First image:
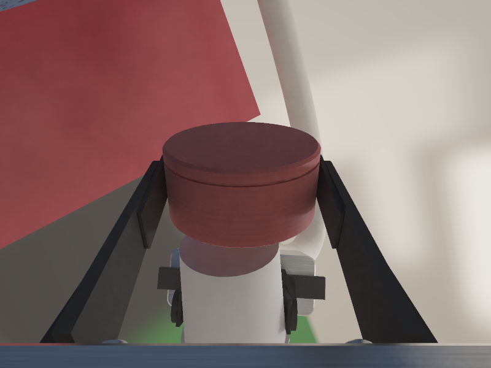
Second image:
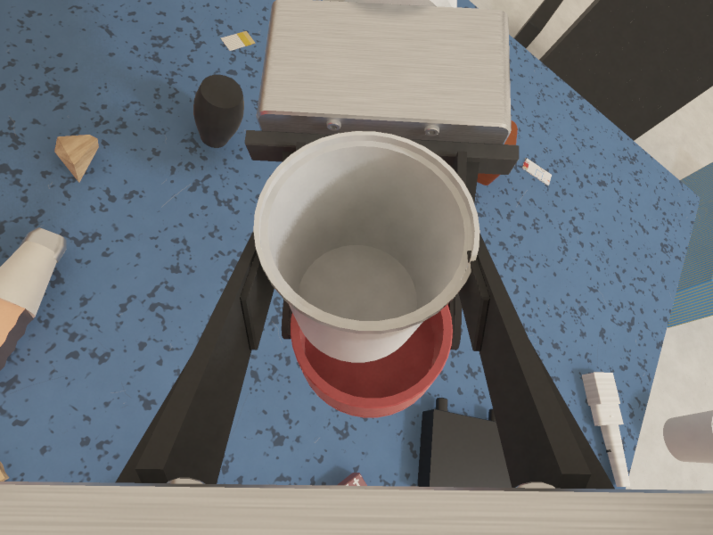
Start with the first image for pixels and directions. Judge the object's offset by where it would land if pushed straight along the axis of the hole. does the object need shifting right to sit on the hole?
yes
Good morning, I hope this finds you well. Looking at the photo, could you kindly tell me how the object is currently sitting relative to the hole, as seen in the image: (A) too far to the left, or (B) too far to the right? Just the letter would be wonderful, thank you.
A
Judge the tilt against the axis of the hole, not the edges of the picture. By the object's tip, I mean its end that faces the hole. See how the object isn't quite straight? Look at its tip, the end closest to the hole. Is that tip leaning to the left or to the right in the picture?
Left
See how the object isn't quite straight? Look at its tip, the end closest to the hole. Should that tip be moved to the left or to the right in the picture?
Right
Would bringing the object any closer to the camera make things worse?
Yes
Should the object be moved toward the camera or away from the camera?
away from the camera
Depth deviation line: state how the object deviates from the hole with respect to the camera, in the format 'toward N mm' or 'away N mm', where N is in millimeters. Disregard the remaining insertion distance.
toward 2.6 mm
